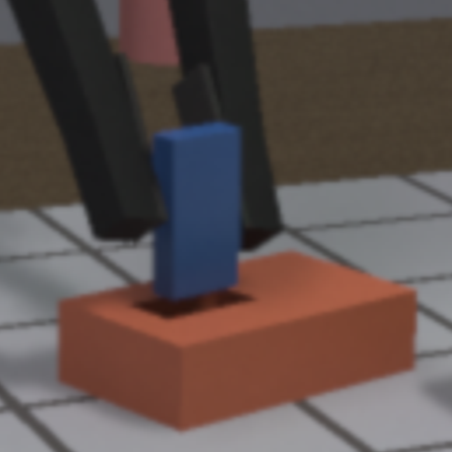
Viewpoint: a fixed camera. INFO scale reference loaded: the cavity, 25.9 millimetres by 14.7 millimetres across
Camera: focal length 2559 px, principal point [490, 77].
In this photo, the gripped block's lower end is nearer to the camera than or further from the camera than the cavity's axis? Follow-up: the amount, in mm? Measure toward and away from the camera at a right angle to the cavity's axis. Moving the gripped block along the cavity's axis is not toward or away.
Unclear from this view: probably between 9.0 mm nearer and 4.0 mm further. A closer look or another angle would help.
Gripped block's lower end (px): [195, 289]
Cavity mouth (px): [193, 302]
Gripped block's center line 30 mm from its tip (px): [196, 159]
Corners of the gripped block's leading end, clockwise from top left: [152, 293], [217, 278], [238, 285], [173, 300]
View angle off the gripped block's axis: 73.8°
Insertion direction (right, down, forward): [-0.03, 0.98, 0.20]
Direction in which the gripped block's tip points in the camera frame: [-0.03, 0.98, 0.20]
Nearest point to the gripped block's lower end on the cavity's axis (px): [193, 290]
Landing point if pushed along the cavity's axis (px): [195, 301]
